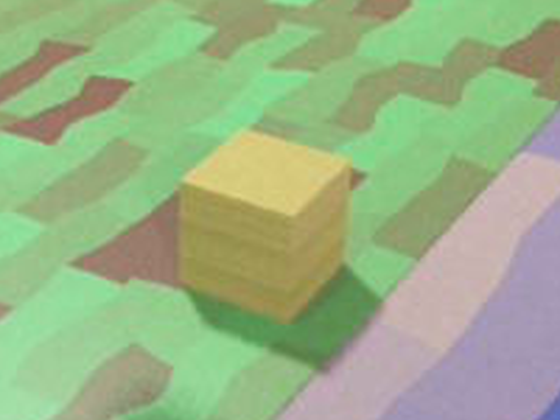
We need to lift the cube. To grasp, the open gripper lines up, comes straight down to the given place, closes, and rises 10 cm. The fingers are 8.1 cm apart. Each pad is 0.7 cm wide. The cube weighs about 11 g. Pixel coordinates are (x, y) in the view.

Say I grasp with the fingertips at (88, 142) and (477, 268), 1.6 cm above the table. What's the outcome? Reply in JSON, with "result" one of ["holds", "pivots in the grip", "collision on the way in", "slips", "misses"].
{"result": "holds"}
